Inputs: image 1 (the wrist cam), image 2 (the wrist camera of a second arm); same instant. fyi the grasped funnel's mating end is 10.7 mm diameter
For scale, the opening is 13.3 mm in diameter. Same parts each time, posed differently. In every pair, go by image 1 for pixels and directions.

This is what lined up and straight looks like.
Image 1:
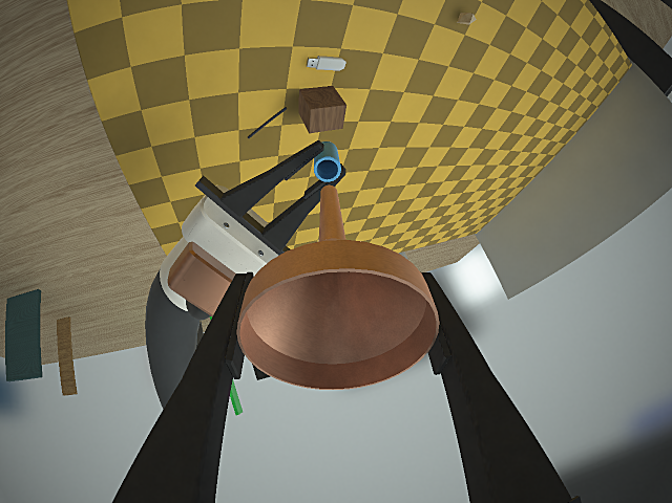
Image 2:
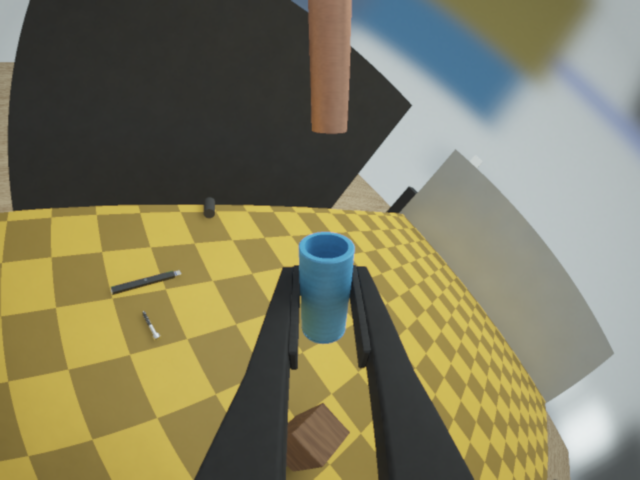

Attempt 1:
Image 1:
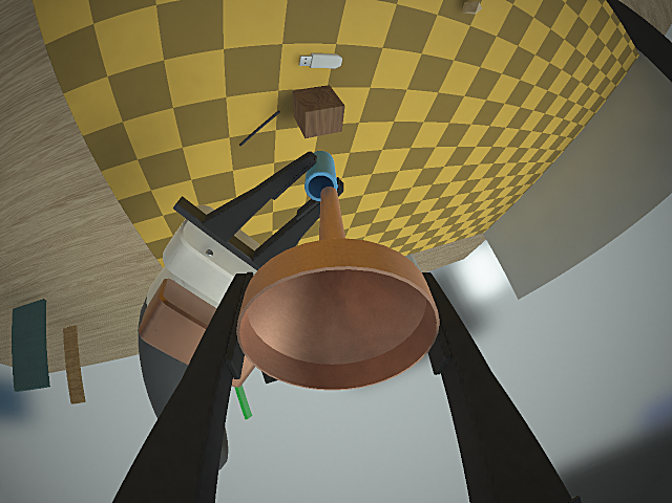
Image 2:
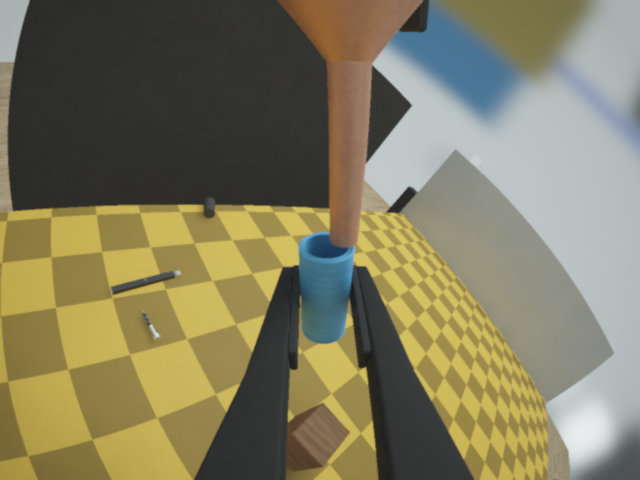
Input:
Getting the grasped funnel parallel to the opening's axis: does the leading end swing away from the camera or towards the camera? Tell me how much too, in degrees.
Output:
towards, 1°

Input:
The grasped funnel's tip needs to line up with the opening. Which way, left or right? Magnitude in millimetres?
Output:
left, 4.0 mm

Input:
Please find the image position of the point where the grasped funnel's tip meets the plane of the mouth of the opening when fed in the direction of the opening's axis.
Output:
(329, 192)

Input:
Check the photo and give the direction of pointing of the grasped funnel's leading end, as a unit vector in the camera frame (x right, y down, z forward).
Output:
[-0.02, -0.62, 0.78]

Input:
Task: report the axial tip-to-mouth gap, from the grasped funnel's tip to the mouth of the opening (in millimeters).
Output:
1.5 mm

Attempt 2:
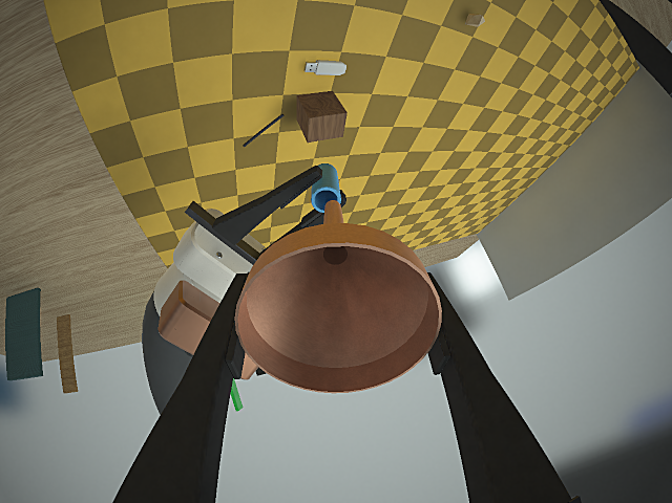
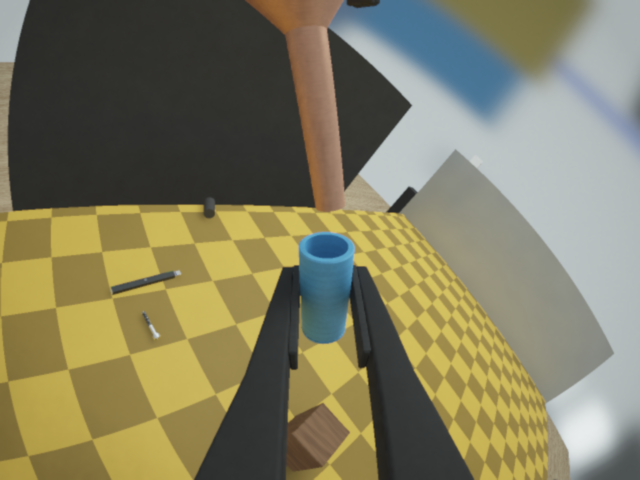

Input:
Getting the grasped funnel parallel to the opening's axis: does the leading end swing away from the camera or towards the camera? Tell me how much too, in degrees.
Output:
towards, 9°

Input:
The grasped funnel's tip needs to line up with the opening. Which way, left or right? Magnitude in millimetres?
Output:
left, 3.5 mm

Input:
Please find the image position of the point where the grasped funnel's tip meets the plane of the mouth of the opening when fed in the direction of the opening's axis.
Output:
(332, 198)

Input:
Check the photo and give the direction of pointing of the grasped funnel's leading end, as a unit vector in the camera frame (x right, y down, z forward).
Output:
[0.01, -0.52, 0.85]

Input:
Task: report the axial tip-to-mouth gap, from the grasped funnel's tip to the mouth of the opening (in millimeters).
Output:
11.3 mm

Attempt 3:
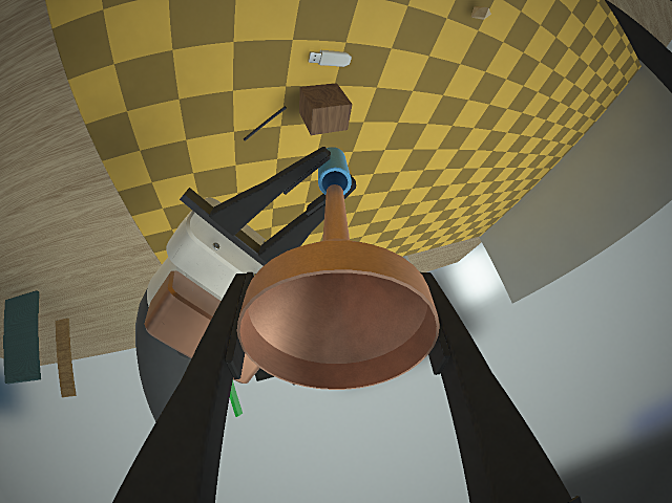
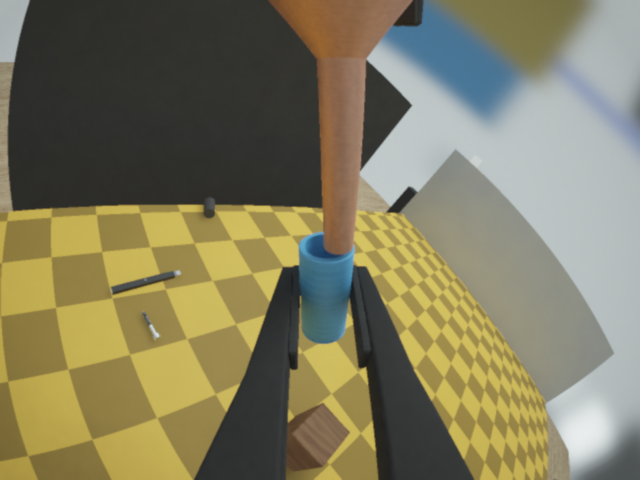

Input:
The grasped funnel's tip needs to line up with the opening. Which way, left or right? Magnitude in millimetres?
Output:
right, 0.6 mm

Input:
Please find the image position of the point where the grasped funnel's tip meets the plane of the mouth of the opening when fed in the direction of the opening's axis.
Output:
(334, 190)

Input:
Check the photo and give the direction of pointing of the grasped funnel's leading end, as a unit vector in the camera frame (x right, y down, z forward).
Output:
[0.01, -0.63, 0.77]

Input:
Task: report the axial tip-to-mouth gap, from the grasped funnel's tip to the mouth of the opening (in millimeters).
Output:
1.9 mm
